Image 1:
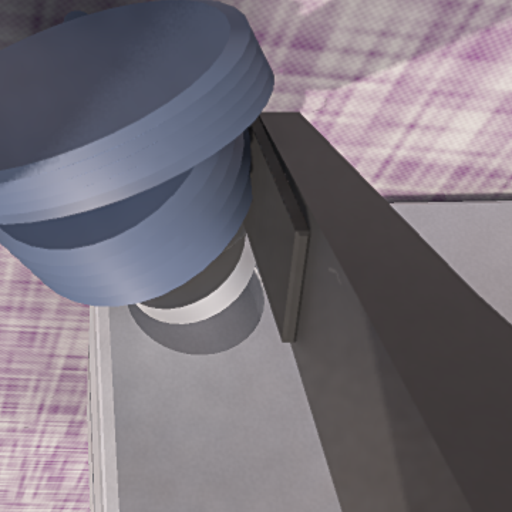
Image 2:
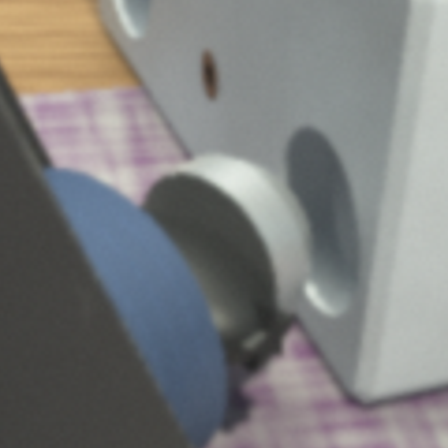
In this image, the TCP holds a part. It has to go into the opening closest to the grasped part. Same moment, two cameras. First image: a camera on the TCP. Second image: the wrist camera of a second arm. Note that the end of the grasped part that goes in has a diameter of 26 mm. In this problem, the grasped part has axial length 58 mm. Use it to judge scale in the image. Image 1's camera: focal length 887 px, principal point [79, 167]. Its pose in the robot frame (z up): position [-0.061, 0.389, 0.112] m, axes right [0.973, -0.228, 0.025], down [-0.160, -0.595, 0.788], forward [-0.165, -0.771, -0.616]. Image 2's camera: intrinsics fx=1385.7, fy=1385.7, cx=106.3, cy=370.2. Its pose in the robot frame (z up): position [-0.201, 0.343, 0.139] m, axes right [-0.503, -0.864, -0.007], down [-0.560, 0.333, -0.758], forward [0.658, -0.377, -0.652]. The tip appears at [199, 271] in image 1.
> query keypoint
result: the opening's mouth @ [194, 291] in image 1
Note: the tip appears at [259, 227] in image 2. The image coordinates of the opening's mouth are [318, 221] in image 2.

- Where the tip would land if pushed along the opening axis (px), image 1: [194, 296]
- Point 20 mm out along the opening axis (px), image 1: [205, 235]
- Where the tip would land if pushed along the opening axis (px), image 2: [319, 216]
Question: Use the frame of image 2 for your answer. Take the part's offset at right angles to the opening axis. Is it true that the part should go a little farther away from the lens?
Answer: Yes
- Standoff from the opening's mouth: 9.4 mm
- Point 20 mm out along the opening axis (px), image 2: [188, 245]
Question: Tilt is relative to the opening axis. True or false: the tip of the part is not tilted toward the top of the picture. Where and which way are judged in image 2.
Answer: False
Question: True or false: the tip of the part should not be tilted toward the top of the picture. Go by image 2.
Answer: True
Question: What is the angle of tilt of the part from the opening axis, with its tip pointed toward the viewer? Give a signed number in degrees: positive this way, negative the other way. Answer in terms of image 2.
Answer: -22
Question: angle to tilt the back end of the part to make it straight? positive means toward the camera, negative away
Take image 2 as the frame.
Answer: -22°
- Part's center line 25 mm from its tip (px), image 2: [136, 301]
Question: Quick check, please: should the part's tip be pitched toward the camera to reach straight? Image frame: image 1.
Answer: Yes
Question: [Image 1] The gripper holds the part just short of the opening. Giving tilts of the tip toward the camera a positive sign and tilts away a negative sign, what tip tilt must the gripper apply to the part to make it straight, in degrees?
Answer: +8°
